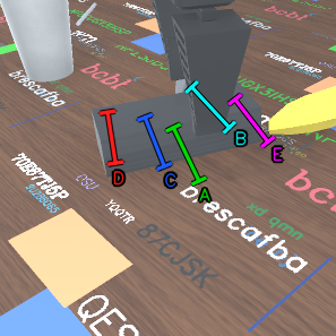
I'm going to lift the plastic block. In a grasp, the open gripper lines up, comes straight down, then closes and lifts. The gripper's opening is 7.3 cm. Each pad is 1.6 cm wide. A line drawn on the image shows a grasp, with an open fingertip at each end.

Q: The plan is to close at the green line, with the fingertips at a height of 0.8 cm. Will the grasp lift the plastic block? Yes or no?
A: No
